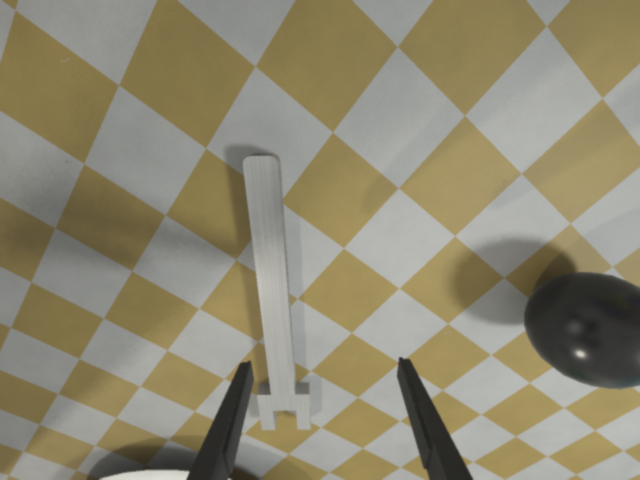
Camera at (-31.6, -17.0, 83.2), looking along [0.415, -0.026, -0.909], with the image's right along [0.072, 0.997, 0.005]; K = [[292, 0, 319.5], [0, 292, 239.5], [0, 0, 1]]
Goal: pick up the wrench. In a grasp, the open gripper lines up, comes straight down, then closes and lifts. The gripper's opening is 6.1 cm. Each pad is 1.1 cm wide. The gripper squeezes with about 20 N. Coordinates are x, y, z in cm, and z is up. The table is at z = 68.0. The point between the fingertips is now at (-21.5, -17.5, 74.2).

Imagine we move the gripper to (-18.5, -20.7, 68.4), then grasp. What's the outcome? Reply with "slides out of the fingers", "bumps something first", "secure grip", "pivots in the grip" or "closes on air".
secure grip

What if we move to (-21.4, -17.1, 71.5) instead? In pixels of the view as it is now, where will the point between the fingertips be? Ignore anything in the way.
(330, 325)

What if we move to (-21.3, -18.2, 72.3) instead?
(309, 339)

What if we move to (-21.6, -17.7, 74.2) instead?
(319, 366)

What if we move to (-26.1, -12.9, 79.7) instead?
(562, 416)

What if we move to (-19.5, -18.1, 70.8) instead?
(314, 344)

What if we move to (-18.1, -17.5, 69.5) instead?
(327, 345)

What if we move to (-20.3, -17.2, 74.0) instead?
(332, 383)

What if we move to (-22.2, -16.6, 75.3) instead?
(348, 376)
